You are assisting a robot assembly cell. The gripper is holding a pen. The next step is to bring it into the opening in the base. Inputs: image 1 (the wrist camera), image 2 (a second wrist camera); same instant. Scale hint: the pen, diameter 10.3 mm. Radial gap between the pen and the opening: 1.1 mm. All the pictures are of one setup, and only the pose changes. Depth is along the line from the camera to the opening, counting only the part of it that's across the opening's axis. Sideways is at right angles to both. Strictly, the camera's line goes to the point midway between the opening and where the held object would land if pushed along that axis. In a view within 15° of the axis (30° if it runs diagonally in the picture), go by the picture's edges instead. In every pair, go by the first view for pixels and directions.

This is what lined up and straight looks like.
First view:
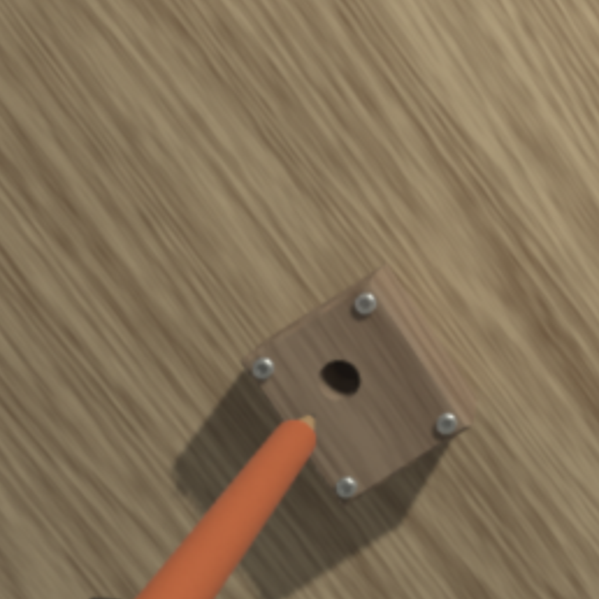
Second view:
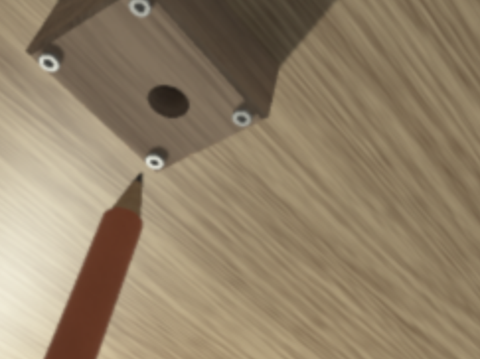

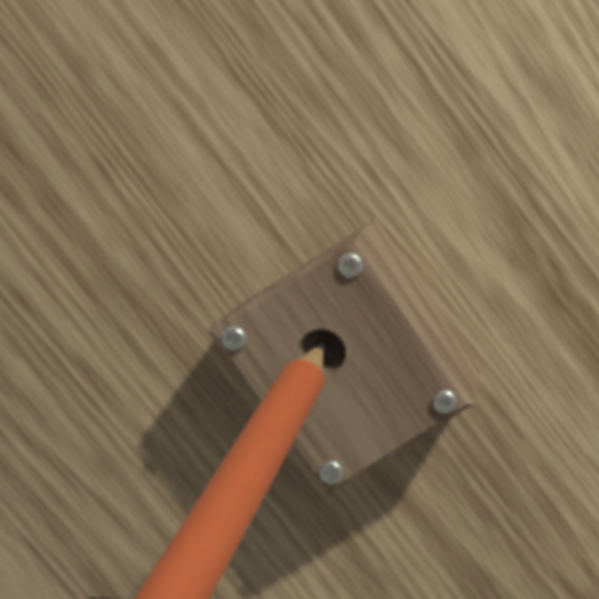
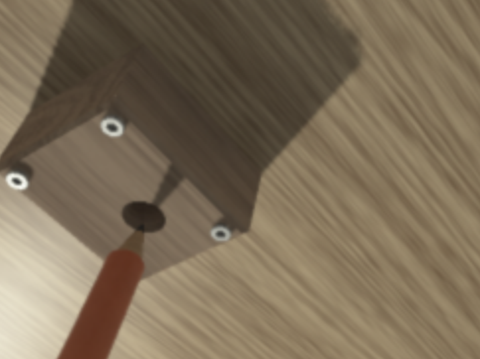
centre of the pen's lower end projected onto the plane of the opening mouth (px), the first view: x=322, y=344
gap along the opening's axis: 0.13 cm

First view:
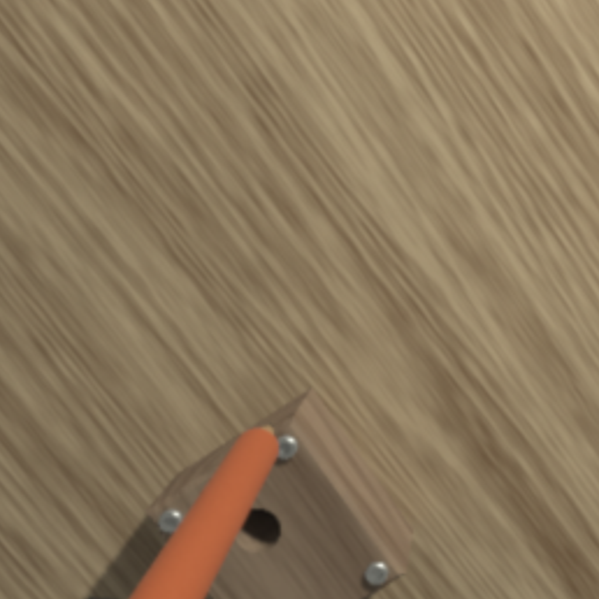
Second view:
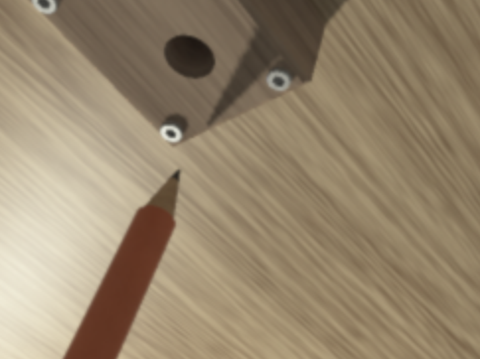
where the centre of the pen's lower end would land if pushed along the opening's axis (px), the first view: x=276, y=416
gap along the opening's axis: 0.70 cm

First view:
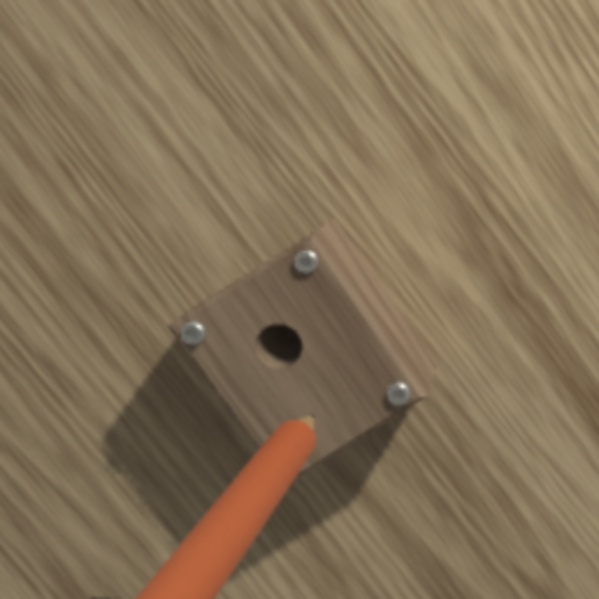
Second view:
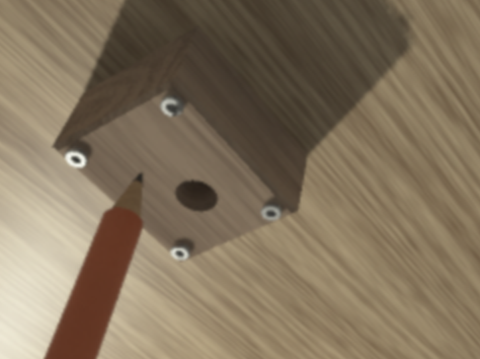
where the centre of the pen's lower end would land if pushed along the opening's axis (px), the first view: x=321, y=403
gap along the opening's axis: 0.95 cm

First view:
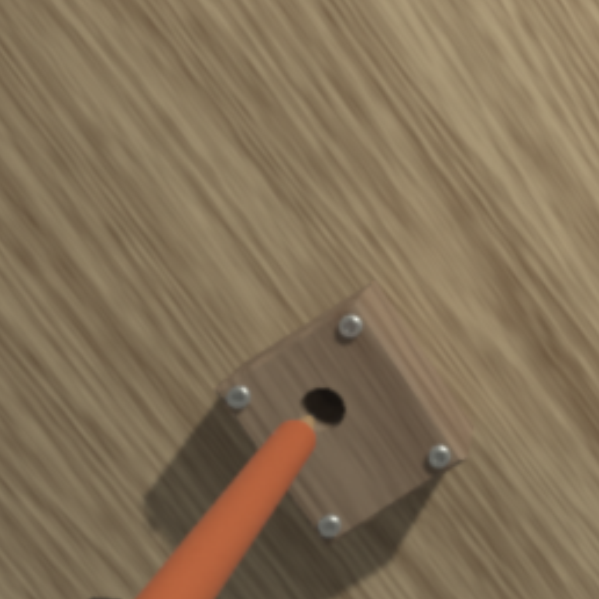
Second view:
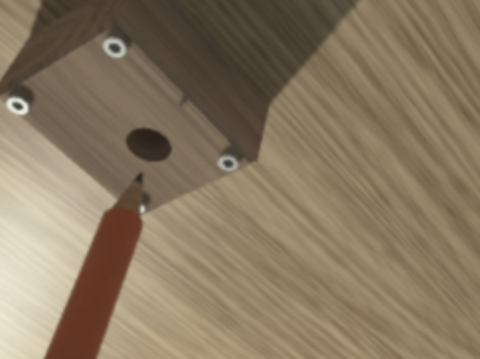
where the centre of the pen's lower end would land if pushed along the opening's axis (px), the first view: x=321, y=403
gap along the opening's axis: 0.99 cm
